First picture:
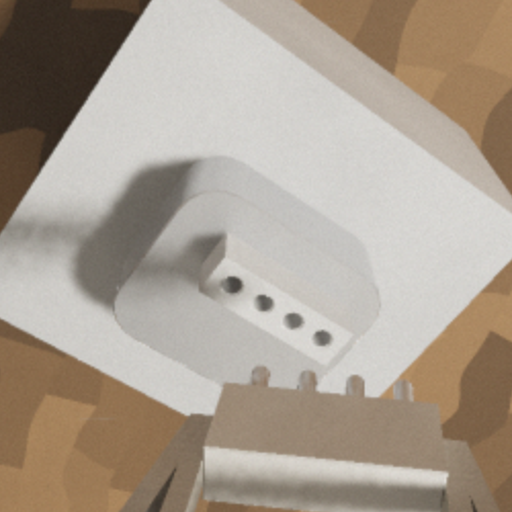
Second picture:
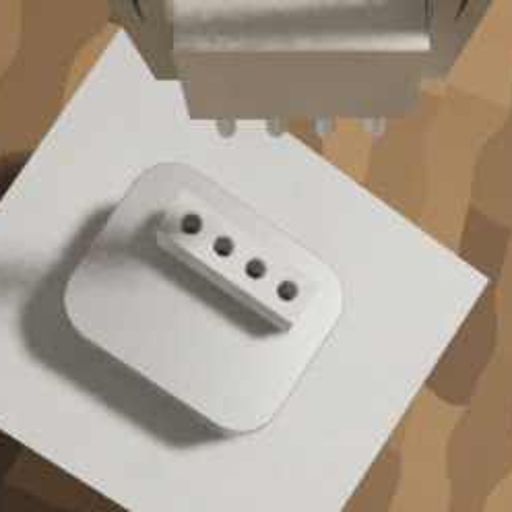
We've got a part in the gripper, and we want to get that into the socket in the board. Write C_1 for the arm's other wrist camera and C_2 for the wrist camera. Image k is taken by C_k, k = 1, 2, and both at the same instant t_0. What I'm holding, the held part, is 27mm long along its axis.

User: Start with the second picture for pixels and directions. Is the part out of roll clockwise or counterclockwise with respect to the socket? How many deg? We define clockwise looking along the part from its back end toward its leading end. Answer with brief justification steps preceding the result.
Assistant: Across its leading end, its midline runs from [218, 128] to [382, 128]
Matched to the socket, that would run from [231, 85] to [369, 171]
So it's rolled about 33° counterclockwise
So: counterclockwise, 33°
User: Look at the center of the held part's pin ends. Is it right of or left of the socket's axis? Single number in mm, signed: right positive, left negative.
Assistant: 4.7
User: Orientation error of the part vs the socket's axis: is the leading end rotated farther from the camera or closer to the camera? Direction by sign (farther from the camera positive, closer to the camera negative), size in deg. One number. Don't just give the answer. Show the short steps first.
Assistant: If it were straight, the part would be seen about 25° from end-on
It's seen about 29° from end-on
Its back end leans 29 - 25 = 4° farther from the camera, so its leading end points closer to the camera
So: -4
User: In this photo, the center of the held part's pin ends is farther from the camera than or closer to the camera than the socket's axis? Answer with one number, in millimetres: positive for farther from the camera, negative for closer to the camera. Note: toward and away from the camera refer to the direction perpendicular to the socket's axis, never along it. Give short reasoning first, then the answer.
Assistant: The second picture: leading end at [300, 128], socket at [239, 257]
The first picture: leading end at [331, 380], socket at [277, 313]
Let g be the gap along the axis, d the offset away from the second picture's camera, and s the offset to the right in the second picture
s ≈ 4.7 mm
In the second picture it looks 22.0 mm out along the axis: 0.27 g + 0.96 d - 0.05 s = 22.0
In the first picture it looks 11.6 mm out along the axis: 0.54 g - 0.79 d + 0.28 s = 11.6
Solving: g = 37.5 mm, d = 12.6 mm
So: 12.6
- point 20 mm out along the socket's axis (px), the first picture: [279, 370]
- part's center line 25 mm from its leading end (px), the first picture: [322, 477]
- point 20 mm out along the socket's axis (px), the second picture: [245, 226]
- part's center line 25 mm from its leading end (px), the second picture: [300, 26]
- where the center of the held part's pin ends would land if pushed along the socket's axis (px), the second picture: [276, 206]
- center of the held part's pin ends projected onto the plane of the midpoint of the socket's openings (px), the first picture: [317, 270]
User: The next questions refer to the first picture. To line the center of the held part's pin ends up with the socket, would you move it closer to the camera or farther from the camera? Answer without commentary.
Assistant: farther
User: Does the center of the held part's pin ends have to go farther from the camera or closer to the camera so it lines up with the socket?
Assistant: farther
